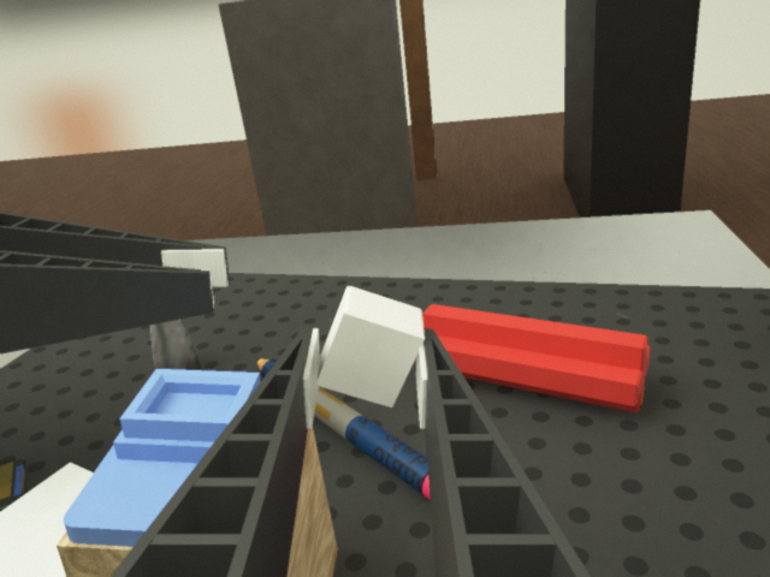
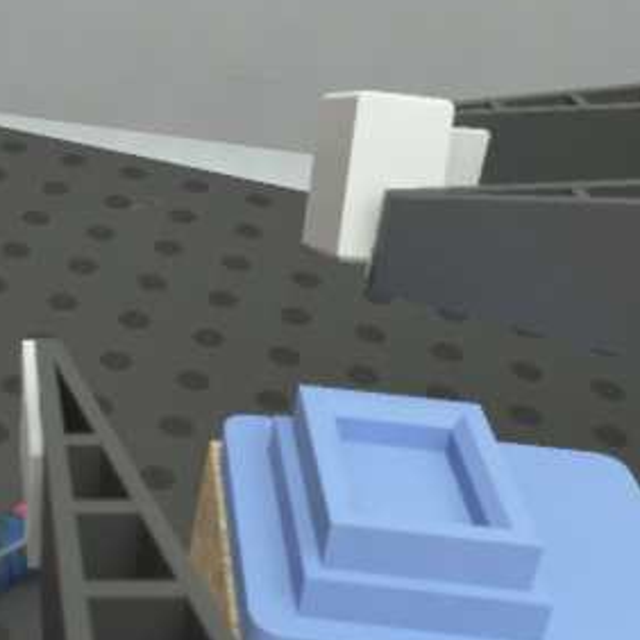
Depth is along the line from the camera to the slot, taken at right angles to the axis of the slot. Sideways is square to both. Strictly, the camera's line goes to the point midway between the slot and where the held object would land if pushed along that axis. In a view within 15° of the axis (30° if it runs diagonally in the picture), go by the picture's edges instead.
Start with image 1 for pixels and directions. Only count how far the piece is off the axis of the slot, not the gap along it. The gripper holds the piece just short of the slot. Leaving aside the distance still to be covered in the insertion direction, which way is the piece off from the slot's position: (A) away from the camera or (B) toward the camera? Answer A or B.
B
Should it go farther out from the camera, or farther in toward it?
Farther out from the camera, 12.5 mm.
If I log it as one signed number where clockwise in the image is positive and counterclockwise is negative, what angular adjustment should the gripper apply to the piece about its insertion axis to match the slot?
4°
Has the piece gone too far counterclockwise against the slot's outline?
Yes
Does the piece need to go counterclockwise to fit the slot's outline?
No
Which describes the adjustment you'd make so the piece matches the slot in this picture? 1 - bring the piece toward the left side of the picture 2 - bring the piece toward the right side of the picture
1
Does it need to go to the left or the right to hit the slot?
left
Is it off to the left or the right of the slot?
right
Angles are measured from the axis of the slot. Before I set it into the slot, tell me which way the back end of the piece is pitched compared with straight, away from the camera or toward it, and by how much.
Toward the camera by 7°
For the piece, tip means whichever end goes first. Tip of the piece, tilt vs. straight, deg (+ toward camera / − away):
-7°
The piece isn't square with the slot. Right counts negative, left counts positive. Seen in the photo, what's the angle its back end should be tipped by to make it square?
19°
